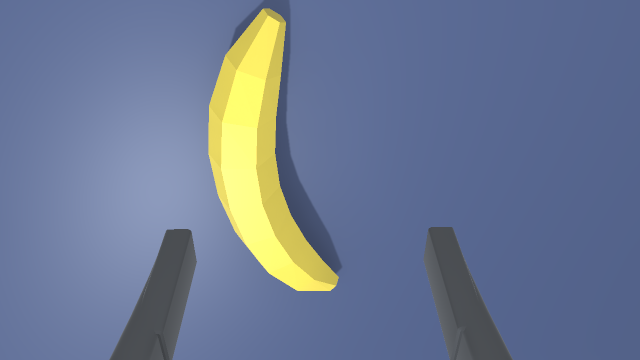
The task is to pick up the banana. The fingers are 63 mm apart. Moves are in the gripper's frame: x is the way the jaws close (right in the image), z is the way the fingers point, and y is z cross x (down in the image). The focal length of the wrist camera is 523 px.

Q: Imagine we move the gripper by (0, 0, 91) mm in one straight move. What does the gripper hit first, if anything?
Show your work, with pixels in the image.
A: Path of the gripper's tip: (310, 244) to (309, 98)
Height above the table: 108 mm to 17 mm
After 84 mm, a finger hits the banana at (222, 120).
Answer: The banana
